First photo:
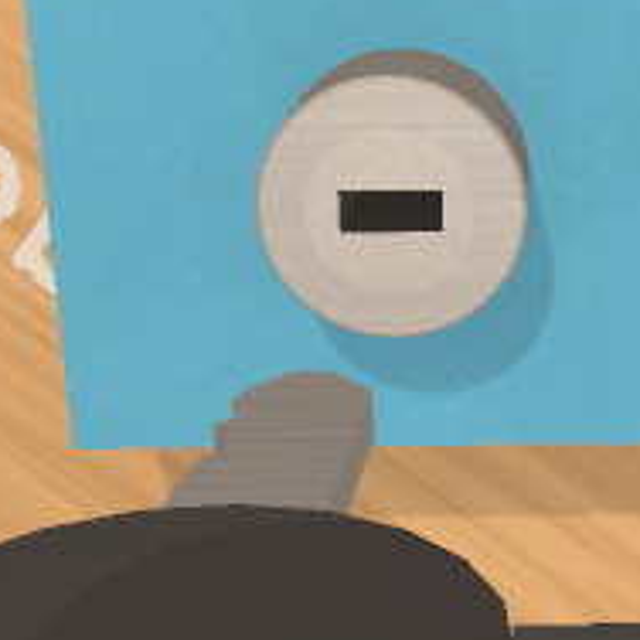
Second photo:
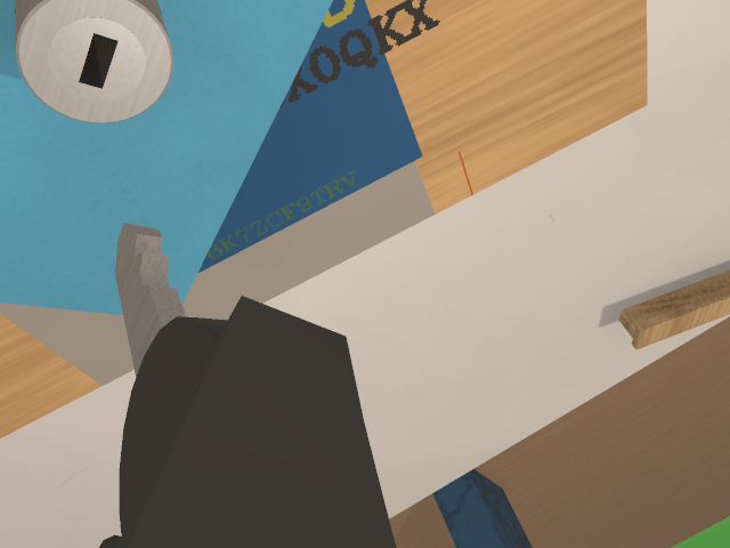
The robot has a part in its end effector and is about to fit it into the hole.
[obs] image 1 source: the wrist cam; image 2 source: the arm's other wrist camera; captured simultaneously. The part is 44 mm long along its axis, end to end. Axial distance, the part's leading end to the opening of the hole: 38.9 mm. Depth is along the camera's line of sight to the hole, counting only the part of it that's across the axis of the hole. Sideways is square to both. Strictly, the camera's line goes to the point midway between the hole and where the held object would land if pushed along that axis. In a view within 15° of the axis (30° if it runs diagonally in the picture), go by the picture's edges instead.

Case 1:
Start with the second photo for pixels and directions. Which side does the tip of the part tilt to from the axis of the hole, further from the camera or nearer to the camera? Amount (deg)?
further, 1 degree
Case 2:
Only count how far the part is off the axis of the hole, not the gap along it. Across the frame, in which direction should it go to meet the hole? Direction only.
left
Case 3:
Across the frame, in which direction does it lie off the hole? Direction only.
right
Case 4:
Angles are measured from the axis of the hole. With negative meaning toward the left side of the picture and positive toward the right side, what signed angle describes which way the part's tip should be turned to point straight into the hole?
+2°
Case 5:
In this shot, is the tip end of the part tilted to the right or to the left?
It's tilted to the left.
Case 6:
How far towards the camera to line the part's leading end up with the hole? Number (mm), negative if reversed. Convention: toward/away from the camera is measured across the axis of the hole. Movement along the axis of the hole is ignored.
-0.4
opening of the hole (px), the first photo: (390, 211)
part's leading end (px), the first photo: (313, 394)
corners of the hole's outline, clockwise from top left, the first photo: (337, 190), (442, 189), (443, 231), (339, 232)
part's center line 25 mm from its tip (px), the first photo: (205, 616)
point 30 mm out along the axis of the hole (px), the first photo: (345, 346)
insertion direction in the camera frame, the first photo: [-0.01, -0.30, 0.95]
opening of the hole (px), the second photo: (98, 61)
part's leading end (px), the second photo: (133, 232)
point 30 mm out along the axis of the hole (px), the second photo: (118, 187)
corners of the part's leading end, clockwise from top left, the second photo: (123, 223), (148, 227), (142, 242), (118, 238)
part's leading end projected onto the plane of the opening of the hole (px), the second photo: (102, 58)
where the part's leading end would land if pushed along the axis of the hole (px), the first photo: (382, 205)
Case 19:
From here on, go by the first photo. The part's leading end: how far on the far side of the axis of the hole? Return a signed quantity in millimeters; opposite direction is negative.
-0.2
